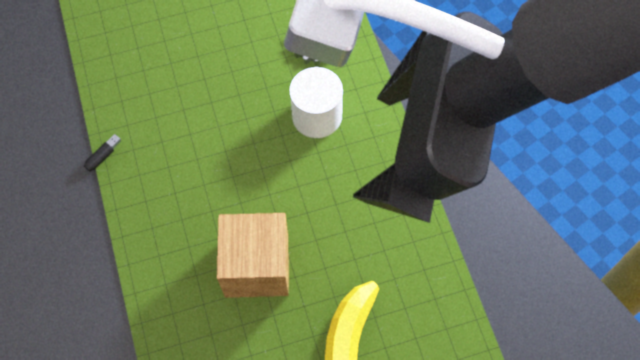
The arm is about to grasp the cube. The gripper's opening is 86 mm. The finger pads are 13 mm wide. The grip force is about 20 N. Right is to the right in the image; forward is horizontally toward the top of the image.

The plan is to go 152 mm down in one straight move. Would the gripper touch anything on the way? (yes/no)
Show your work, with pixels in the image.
Path of the gripper's tip: [371, 148] to [364, 218]
Height above the table: 149 mm to -3 mm
After 146 mm, a finger hits the table at [360, 261].
Answer: yes
